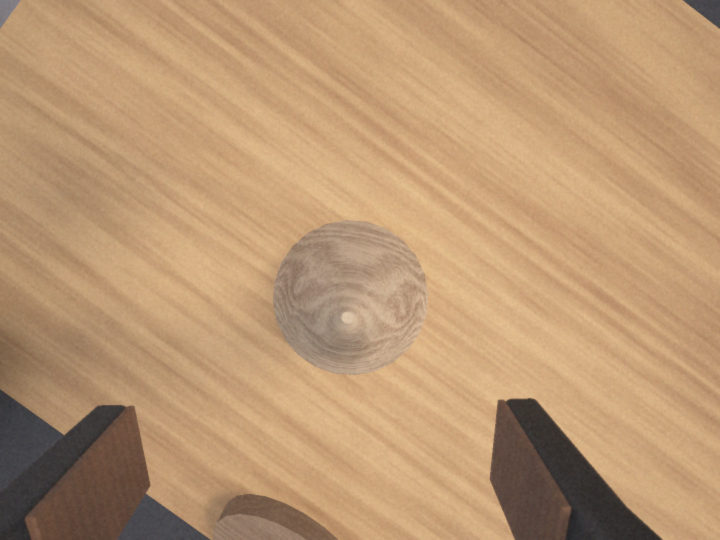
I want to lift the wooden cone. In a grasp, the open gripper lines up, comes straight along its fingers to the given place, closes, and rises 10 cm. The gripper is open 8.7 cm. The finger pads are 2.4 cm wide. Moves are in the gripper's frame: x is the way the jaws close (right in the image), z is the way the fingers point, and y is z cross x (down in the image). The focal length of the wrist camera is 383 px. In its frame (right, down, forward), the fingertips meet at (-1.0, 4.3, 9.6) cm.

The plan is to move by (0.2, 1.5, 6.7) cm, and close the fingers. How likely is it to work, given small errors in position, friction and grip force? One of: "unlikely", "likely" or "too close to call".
unlikely
